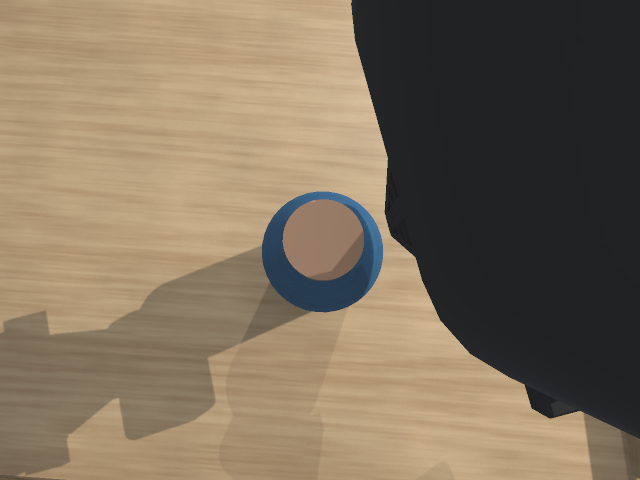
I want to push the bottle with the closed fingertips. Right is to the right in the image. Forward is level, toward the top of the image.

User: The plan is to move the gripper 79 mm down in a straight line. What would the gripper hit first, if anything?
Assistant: The bottle
